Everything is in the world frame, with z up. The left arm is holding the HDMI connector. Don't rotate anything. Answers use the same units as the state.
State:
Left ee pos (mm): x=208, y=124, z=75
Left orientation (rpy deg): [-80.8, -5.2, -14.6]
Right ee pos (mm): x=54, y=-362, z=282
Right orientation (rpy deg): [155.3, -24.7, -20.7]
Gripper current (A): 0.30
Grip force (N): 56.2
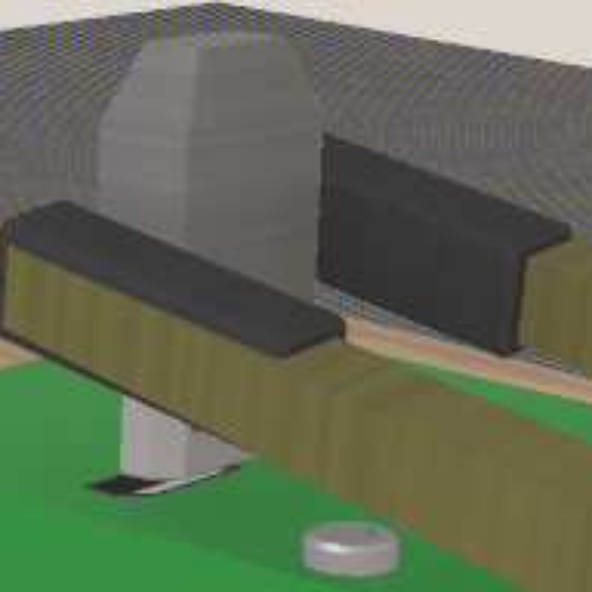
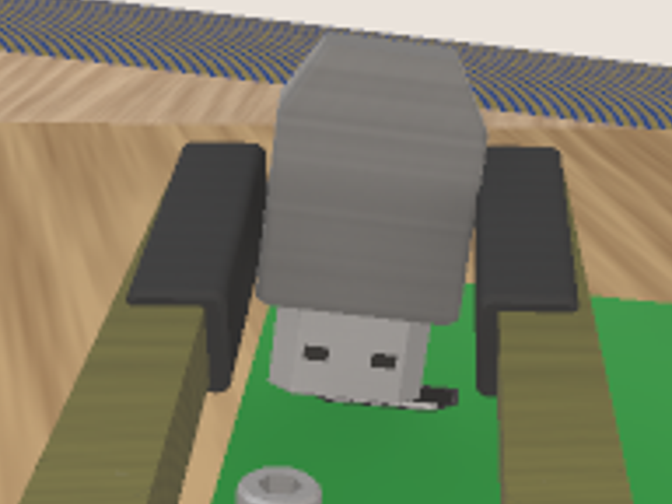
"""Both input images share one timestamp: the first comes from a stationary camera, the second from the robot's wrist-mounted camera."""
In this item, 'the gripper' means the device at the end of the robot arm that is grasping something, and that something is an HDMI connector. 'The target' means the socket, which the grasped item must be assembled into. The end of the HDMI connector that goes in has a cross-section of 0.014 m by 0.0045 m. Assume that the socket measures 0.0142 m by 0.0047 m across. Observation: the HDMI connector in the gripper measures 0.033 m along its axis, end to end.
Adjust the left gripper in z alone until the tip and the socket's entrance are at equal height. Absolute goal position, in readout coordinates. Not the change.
x=208, y=124, z=72
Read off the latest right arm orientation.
[155.3, -24.7, -20.7]
